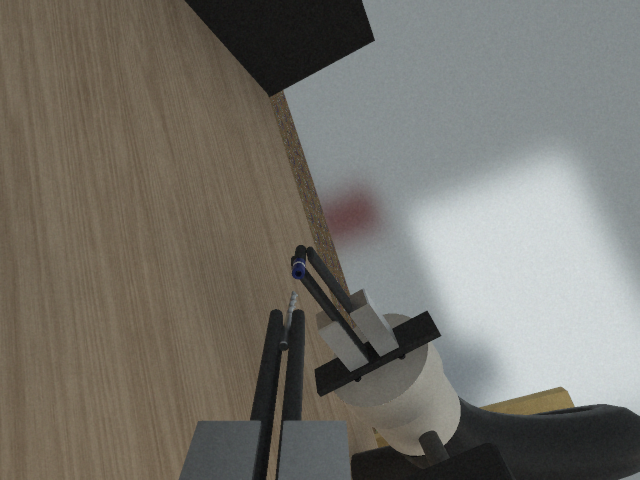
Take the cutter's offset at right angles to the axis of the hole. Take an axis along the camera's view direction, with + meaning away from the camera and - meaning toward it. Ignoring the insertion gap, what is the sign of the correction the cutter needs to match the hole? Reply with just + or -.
+
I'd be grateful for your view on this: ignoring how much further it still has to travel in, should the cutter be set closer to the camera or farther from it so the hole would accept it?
farther
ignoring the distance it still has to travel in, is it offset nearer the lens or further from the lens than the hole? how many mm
nearer the lens, 3 mm
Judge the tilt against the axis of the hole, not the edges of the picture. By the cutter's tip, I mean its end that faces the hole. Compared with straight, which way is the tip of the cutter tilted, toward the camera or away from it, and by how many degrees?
Away from the camera, 10°
